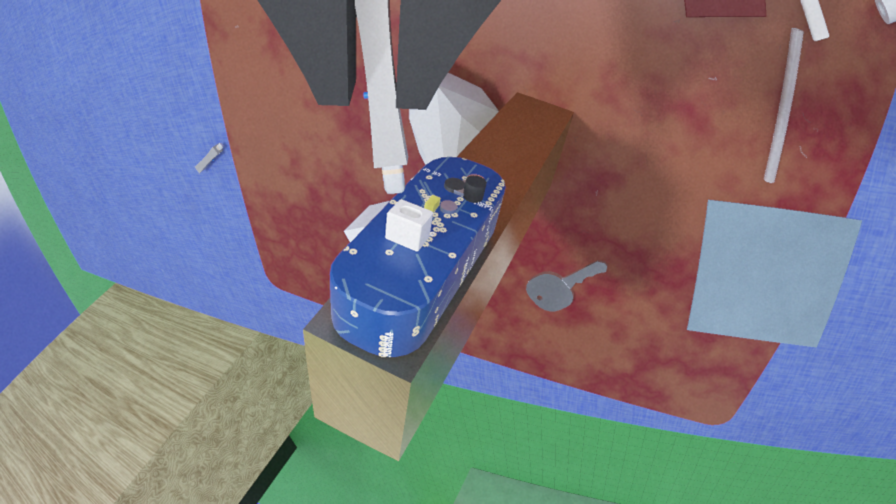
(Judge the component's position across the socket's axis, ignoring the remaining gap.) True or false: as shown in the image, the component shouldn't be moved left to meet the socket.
True
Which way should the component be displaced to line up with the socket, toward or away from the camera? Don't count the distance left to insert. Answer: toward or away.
away
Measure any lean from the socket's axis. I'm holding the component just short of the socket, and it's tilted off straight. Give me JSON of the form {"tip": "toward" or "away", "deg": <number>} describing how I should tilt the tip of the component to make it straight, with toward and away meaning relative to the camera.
{"tip": "away", "deg": 18}
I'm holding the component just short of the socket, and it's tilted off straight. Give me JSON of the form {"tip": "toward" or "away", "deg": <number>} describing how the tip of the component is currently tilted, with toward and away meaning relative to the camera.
{"tip": "toward", "deg": 18}
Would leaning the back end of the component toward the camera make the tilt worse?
No
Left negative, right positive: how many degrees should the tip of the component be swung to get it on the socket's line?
-13°
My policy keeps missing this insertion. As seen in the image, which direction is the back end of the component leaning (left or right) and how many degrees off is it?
Left, 13 degrees
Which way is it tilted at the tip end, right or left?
right
